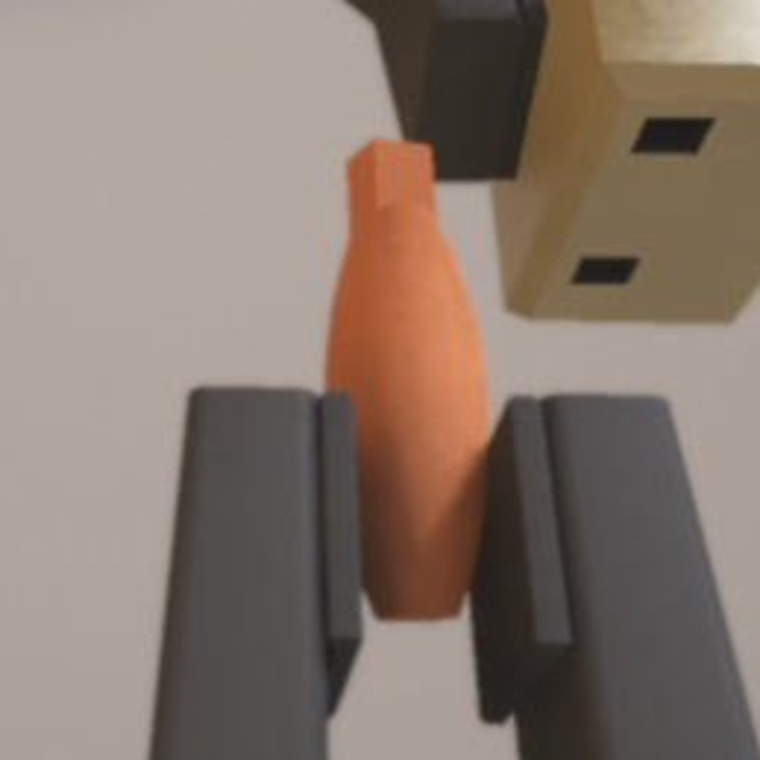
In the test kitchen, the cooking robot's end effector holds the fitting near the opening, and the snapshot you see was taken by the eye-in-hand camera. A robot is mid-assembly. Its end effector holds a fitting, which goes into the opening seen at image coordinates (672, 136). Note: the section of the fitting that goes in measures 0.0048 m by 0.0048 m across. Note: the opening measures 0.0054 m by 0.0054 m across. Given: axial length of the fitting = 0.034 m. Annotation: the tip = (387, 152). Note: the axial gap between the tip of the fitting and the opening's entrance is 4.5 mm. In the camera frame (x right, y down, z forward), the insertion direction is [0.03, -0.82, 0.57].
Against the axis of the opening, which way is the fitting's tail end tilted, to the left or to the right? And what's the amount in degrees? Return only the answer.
Left, 1 degree
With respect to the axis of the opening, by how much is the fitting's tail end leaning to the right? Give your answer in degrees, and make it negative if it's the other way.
-1
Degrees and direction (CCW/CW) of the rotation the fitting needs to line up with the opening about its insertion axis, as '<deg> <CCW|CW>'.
20 CCW
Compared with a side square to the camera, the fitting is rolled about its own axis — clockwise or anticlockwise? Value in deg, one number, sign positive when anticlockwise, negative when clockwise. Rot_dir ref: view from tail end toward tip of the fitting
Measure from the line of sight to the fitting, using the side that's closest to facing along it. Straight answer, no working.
-28
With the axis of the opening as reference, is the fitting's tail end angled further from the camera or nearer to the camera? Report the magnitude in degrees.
Further, 10 degrees
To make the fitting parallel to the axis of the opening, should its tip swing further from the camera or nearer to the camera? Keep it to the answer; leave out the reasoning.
Further
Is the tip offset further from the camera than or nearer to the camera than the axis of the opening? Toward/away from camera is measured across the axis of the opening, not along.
Nearer
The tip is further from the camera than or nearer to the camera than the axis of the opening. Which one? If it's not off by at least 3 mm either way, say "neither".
Nearer
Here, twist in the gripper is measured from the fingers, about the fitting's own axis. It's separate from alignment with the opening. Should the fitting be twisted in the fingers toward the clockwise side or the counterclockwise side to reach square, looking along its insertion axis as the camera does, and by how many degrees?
the counterclockwise side, 20 degrees
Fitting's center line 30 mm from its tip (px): (413, 562)
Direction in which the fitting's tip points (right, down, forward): [0.01, -0.91, 0.42]
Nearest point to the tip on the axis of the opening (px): (681, 184)
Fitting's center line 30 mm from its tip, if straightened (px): (415, 545)
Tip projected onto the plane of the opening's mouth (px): (384, 103)
